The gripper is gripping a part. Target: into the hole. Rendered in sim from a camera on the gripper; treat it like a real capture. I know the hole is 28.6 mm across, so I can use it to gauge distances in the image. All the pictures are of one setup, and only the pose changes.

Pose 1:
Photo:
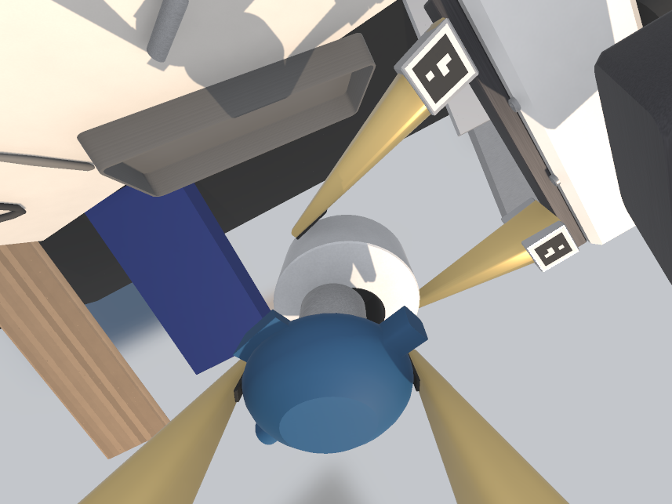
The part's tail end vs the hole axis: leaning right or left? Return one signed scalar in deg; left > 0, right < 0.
0
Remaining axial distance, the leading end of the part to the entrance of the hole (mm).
1.9 mm

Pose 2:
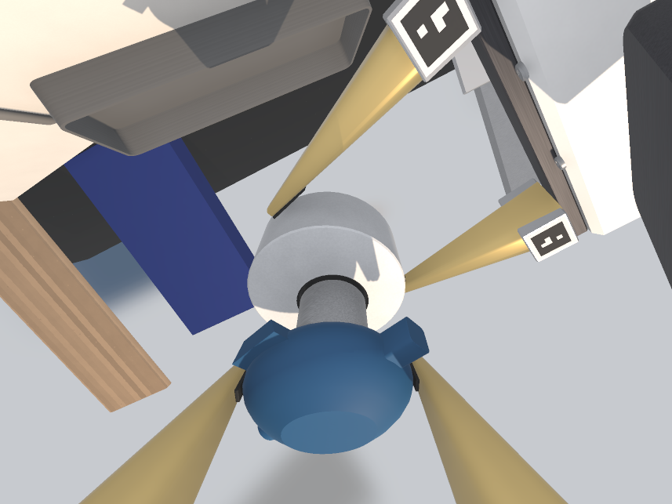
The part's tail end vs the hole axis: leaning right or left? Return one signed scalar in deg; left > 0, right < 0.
0
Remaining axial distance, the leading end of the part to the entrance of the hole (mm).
0.5 mm

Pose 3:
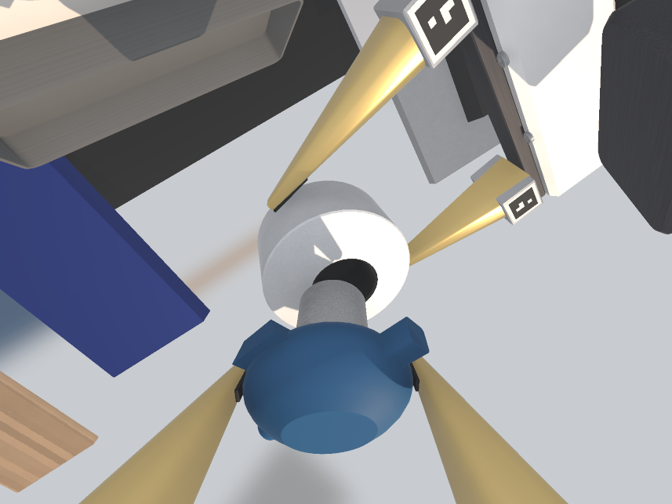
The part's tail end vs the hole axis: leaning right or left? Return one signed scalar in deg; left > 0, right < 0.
14
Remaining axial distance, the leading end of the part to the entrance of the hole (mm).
5.5 mm

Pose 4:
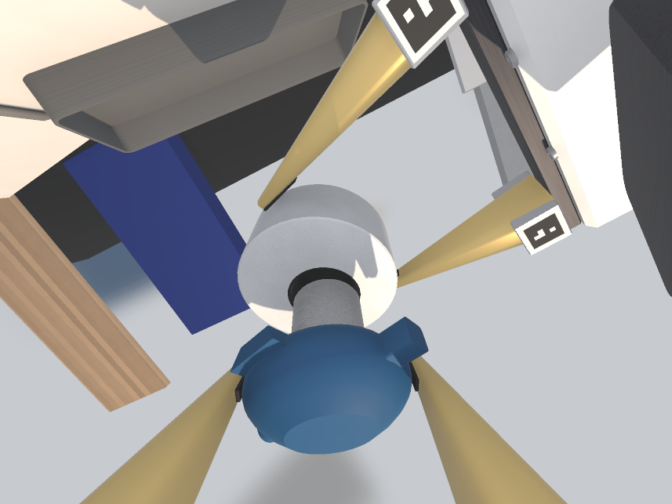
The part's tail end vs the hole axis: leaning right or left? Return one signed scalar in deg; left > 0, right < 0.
-4
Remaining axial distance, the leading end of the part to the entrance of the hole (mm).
1.9 mm

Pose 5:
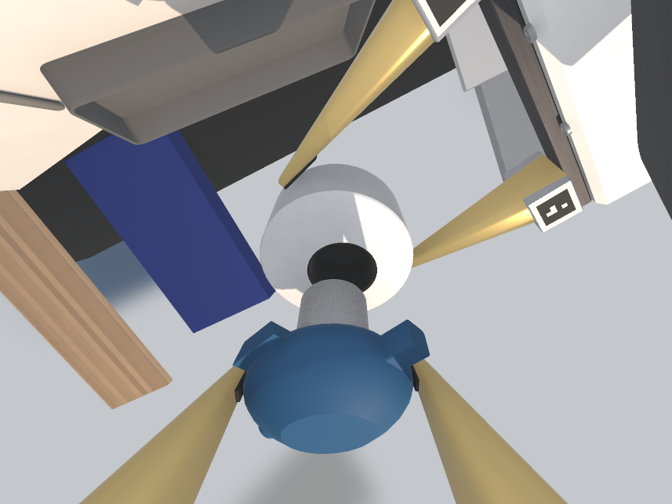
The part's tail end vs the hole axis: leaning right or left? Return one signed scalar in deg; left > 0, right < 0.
1
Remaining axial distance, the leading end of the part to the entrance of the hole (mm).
10.6 mm
